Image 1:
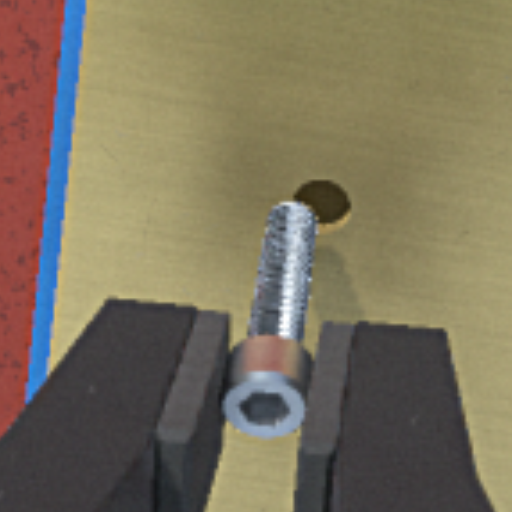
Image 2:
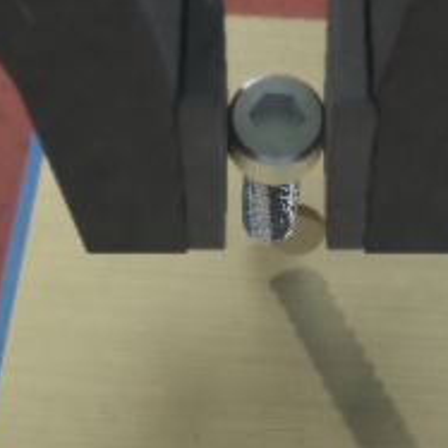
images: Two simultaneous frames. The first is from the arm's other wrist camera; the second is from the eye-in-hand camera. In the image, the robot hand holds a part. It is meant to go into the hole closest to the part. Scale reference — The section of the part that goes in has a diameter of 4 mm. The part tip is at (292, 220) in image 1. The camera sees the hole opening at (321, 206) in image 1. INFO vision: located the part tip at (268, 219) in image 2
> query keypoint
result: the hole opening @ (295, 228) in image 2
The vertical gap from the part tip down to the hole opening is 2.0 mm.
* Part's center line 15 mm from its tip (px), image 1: (271, 361)
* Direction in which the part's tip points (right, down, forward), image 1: [-0.02, -0.53, 0.84]
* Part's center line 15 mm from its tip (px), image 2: (274, 143)
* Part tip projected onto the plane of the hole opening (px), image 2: (268, 234)
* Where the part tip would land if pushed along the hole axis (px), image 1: (295, 209)
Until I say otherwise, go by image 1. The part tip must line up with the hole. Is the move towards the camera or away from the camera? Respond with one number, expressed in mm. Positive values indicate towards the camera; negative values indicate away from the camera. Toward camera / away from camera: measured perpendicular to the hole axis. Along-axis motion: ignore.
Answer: 0.8
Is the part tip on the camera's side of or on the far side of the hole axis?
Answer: Far side
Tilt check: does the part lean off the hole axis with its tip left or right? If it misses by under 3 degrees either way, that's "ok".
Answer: Left
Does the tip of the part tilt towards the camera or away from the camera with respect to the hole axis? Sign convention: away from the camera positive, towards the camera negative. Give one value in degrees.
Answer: -14
